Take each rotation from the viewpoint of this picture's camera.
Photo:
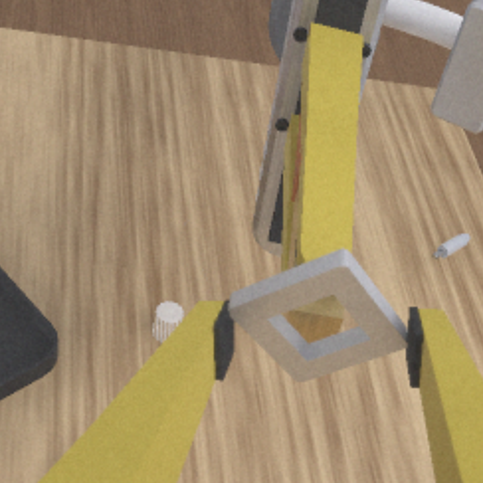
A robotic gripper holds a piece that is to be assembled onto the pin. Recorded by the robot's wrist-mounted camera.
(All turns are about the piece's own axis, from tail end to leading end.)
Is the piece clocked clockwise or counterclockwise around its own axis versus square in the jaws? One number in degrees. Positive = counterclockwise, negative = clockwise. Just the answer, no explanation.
31
